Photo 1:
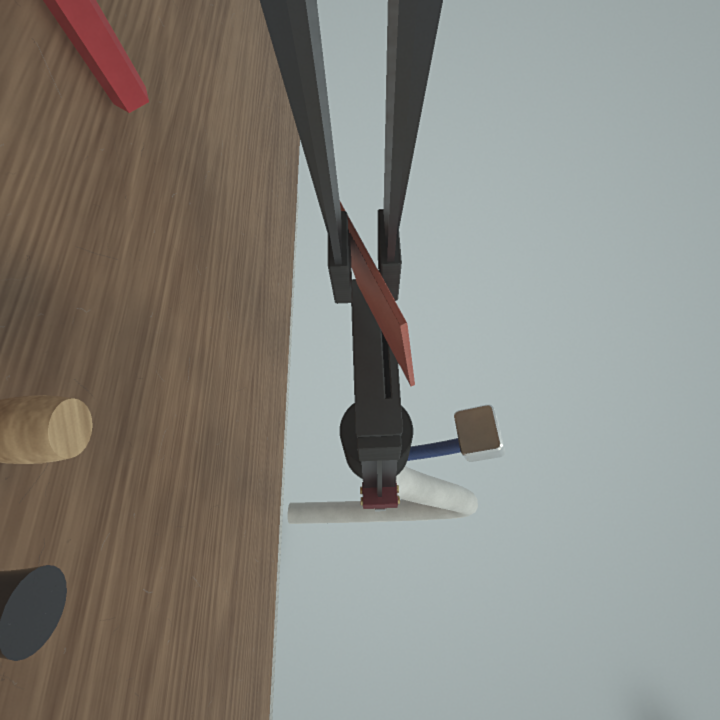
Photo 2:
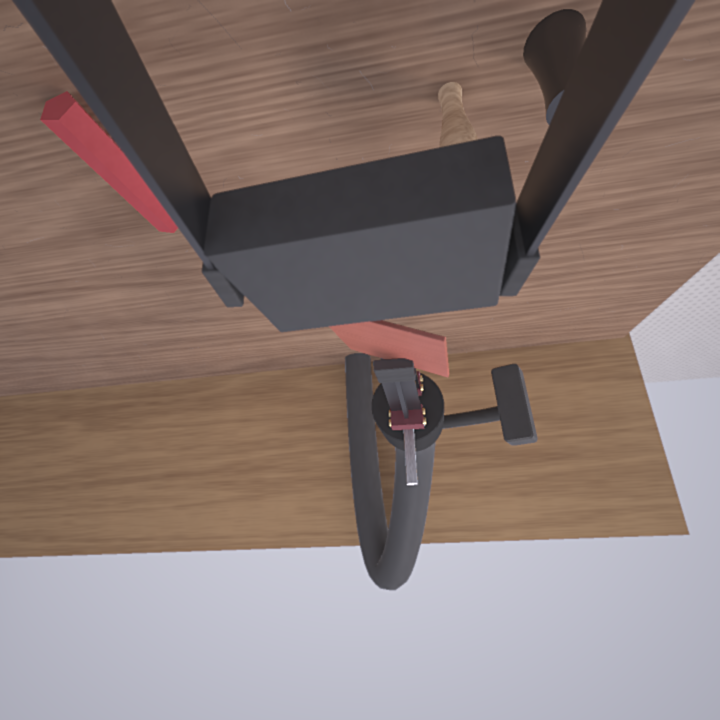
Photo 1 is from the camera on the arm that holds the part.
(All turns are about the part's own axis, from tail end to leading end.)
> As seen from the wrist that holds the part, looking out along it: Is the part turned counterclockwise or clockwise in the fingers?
counterclockwise
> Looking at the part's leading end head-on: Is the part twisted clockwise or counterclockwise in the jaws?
clockwise
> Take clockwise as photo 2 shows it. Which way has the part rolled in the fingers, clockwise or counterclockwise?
clockwise
